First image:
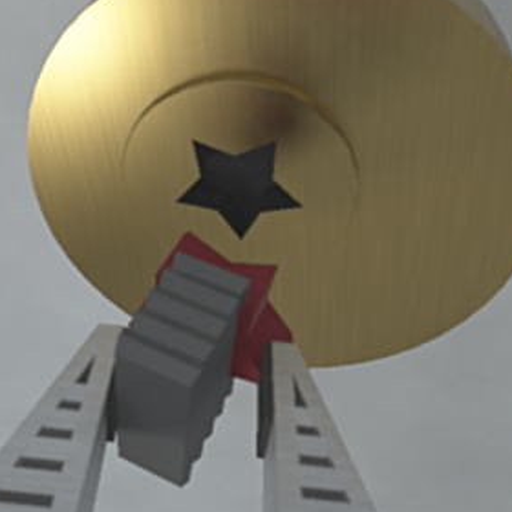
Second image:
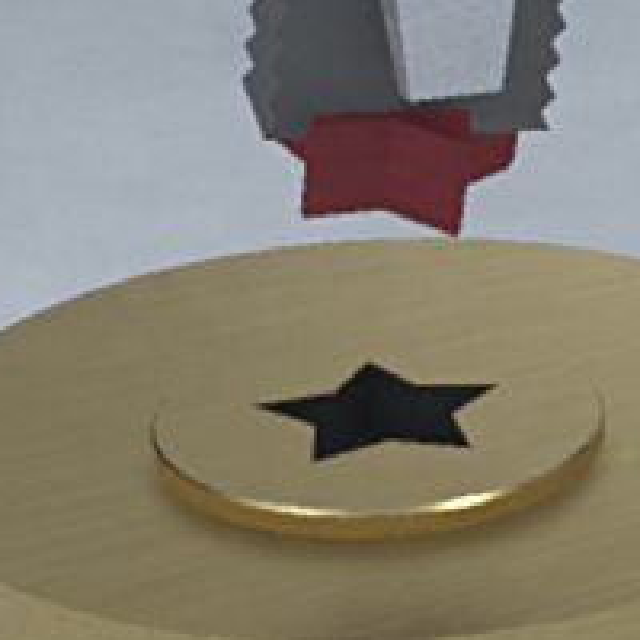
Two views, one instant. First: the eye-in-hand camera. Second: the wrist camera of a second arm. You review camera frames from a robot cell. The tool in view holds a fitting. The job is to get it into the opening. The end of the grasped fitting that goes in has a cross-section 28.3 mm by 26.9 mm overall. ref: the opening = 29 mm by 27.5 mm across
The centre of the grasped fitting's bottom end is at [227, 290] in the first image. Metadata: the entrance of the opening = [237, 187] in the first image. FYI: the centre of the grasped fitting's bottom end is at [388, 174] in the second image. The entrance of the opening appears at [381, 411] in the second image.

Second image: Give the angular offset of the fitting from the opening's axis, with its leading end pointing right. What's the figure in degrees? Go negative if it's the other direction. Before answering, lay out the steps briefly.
Leading end at [388, 174]
10 mm back along its center line: [397, 99]
If it were straight, that would be at [386, 90]
The difference has a component of 11.3 px right
At about 9.06 px/mm, that's 11.3 / 9.06 = 1.2 mm
Its rear end leans asin(1.2 / 10) = 7° that way, so its leading end points left
=> -7
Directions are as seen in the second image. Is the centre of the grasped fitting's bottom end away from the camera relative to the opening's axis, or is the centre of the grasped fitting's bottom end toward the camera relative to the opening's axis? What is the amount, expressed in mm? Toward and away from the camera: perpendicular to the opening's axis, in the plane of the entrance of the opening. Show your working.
The second image: leading end at [388, 174], opening at [381, 411]
The first image: leading end at [227, 290], opening at [237, 187]
Let g be the gap along the axis, d the offset away from the second image's camera, and s the offset to the right in the second image
s ≈ 1.5 mm
In the second image it looks 26.9 mm out along the axis: 0.91 g + 0.42 d = 26.9
In the first image it looks 2.6 mm across the axis (right is positive): 0.99 d - 0.16 s = 2.6
Solving: g = 28.2 mm, d = 2.9 mm
=> Away, 2.9 mm
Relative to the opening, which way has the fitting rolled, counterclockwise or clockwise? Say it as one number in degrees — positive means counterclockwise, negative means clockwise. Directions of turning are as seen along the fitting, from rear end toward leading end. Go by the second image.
-10
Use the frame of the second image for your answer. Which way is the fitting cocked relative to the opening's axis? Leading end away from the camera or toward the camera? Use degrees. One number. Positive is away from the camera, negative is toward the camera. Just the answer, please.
13
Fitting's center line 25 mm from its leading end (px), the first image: [164, 401]
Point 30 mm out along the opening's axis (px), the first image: [213, 286]
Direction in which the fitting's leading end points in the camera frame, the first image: [0.41, -0.55, 0.72]
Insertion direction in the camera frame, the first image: [0.17, -0.56, 0.81]
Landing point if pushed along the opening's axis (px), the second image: [394, 400]
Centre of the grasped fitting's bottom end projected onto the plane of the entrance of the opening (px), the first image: [247, 197]
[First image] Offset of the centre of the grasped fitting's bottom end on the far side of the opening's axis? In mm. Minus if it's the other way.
2.0
